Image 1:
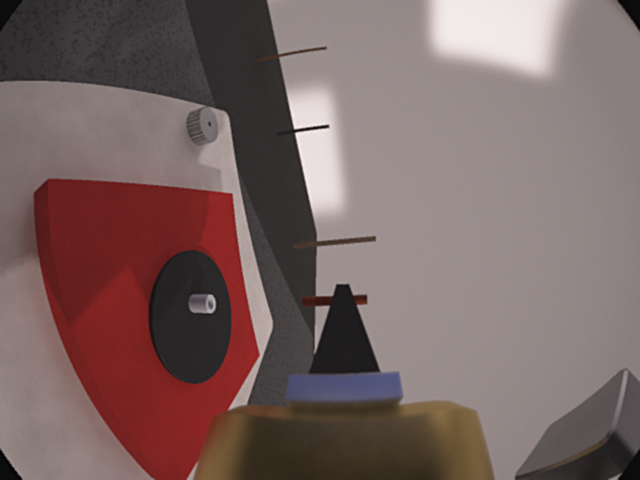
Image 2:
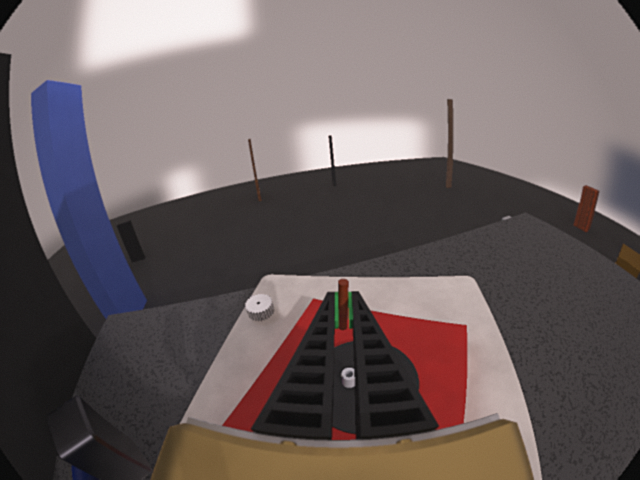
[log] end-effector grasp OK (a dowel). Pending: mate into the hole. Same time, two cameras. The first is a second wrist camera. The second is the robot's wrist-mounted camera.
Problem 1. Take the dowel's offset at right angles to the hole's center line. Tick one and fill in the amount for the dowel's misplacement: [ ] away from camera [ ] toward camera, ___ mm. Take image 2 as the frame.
Toward camera, 2.3 mm
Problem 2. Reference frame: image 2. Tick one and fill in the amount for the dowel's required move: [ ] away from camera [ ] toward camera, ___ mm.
Away from camera, 2.3 mm
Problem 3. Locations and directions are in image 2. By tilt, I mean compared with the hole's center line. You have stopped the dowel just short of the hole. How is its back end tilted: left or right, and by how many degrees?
Right, 3°
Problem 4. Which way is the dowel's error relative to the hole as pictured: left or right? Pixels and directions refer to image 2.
Left
